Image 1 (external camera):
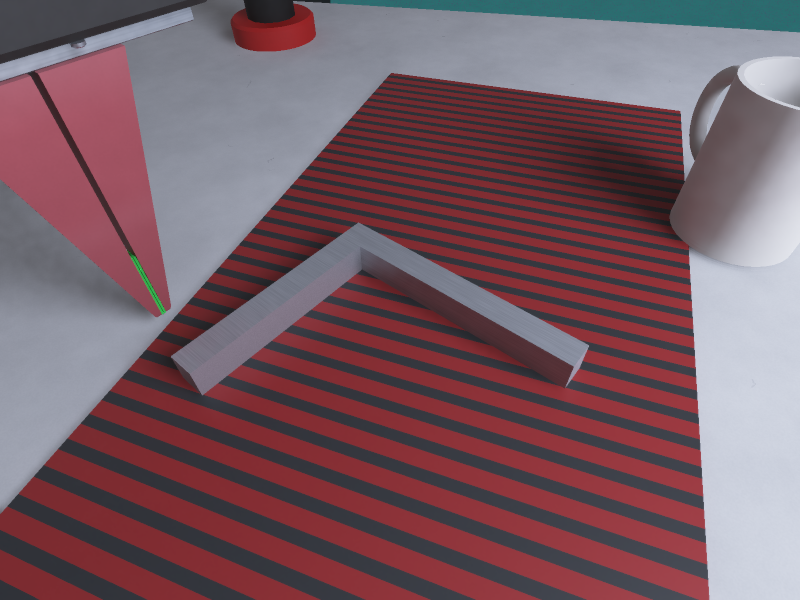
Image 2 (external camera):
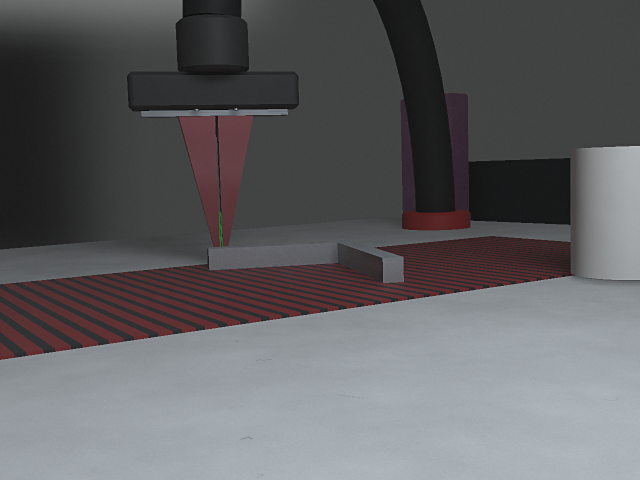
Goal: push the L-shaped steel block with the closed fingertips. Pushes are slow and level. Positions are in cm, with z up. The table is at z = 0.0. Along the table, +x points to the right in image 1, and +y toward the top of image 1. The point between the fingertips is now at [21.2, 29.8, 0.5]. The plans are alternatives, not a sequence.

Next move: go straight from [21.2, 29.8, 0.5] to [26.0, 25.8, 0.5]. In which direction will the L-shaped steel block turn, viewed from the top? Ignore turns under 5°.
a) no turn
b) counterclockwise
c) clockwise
b

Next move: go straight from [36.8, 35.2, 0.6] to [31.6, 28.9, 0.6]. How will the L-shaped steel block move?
It slides along with almost no turn.

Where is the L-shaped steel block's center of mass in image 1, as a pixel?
[376, 300]
